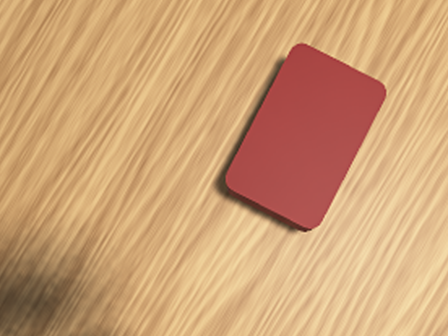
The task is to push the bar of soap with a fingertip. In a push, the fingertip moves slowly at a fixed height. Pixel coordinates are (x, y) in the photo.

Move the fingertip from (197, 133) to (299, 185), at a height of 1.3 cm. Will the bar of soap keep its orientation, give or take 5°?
No.
